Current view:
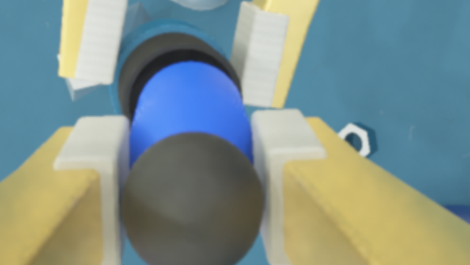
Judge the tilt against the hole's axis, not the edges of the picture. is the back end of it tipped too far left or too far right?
left
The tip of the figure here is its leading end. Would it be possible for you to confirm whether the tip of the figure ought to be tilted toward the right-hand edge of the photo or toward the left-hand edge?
It ought to be tilted toward the left-hand edge.
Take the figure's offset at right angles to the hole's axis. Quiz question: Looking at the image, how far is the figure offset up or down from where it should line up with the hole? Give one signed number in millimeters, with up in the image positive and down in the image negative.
-0.8 mm
